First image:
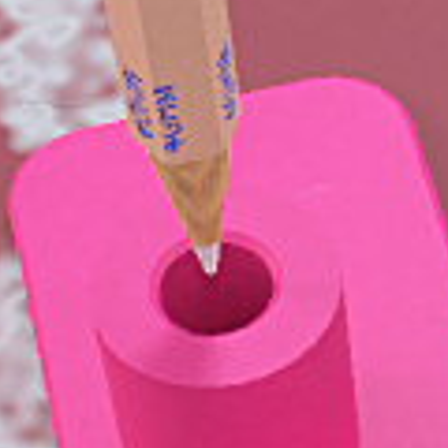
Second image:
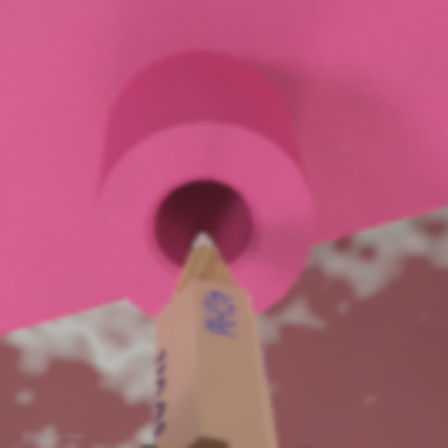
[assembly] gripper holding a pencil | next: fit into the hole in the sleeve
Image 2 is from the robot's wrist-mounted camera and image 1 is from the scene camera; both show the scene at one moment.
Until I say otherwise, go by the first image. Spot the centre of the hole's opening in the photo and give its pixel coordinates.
(215, 283)
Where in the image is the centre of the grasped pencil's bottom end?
(210, 269)
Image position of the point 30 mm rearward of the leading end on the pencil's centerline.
(176, 68)
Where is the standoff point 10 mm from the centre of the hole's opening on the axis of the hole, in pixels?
(204, 220)
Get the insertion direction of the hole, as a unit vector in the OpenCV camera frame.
[0.06, 0.60, 0.80]
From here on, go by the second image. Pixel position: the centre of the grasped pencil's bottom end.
(202, 238)
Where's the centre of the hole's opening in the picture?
(203, 229)
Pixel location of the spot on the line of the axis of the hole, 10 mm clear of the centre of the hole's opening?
(205, 264)
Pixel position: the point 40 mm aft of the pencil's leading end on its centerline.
(214, 417)
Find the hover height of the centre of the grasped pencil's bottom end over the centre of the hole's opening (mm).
2 mm
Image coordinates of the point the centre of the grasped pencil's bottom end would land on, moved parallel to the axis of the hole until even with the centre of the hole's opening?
(202, 231)
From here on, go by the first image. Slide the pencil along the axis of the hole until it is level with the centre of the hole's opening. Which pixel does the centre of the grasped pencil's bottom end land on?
(213, 282)
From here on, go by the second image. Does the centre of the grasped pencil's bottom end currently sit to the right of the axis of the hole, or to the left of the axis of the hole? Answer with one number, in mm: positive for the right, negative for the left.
0
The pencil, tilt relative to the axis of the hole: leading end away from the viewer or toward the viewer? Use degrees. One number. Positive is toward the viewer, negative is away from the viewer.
0
